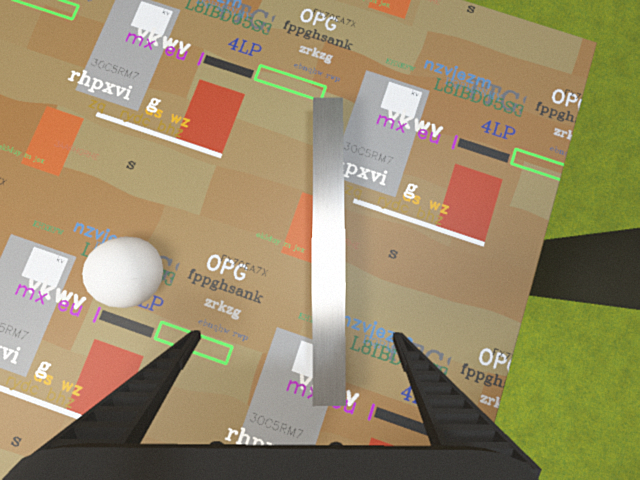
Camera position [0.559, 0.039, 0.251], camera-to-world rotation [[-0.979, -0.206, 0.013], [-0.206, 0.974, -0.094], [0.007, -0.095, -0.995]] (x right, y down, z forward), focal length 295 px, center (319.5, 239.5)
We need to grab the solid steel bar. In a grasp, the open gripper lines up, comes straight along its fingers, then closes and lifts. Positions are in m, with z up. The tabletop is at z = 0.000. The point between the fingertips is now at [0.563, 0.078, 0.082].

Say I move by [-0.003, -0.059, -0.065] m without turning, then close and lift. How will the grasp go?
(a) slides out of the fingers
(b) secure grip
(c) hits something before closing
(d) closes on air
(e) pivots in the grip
b

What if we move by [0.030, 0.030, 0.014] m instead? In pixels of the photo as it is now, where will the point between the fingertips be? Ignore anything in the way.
[224, 388]

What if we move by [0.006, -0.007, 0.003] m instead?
[288, 320]

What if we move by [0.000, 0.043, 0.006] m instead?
[278, 418]

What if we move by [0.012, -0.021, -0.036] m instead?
[289, 289]
